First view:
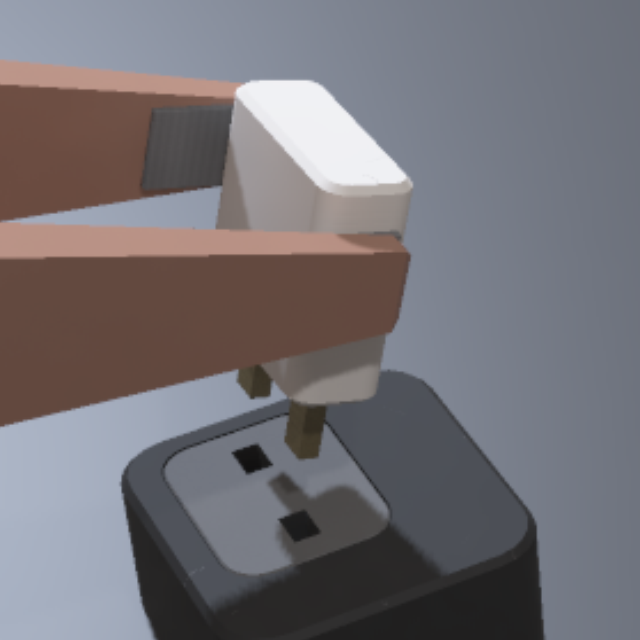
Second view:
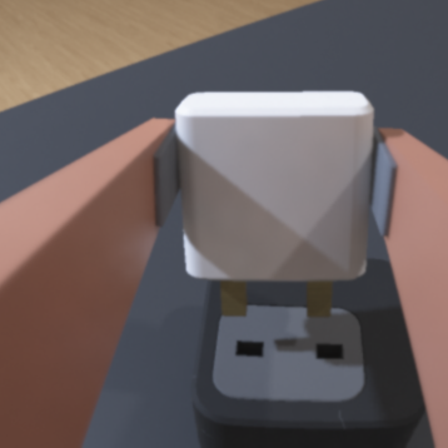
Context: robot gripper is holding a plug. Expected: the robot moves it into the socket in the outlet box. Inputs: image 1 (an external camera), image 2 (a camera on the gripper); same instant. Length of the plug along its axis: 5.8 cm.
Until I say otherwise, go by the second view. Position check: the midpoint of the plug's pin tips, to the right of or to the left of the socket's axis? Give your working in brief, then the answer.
Tip at [276, 314], socket at [289, 350]
Gap along the axis ≈ 12.3 mm
Pushed straight in, it lands at [274, 340]
Its miss has a component of 15.9 px left
Scale that way ≈ 3.62 px/mm
Offset = 15.9 / 3.62 = 4.4 mm
Answer: Left

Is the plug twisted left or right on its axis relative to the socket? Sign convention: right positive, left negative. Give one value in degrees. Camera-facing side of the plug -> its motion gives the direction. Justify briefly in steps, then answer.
Across its tip, its midline runs from [223, 313] to [330, 313]
Matched to the socket, that would run from [223, 313] to [330, 313]
So it's rolled about 0°
Answer: 0

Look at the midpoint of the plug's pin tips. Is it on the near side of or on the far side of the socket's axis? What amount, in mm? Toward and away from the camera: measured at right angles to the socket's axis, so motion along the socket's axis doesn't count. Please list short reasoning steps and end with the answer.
The second view: tip at [276, 314], socket at [289, 350]
The first view: tip at [276, 421], socket at [275, 491]
Let g be the gap along the axis, d the offset away from the second view's camera, and s the offset to the right in the second view
s ≈ -4.4 mm
In the second view it looks 9.5 mm out along the axis: 0.56 g + 0.83 d + 0.02 s = 9.5
In the first view it looks 1.9 mm across the axis (right is positive): 0.96 d + 0.26 s = 1.9
Solving: g = 12.4 mm, d = 3.2 mm
Answer: 3.2 mm to the far side

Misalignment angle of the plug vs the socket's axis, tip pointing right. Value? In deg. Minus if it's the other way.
4

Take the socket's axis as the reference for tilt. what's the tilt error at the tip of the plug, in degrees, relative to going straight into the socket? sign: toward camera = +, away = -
+16°

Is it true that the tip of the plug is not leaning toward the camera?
No

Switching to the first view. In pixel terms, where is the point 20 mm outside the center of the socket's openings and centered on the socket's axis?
[263, 406]

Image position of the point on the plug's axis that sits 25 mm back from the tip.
[296, 299]

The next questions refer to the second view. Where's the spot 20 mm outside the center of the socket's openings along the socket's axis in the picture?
[294, 306]

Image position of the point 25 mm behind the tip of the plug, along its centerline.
[276, 231]

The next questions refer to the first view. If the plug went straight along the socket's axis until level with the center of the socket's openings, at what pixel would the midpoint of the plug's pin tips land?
[283, 473]

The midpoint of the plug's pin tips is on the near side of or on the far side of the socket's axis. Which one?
Far side
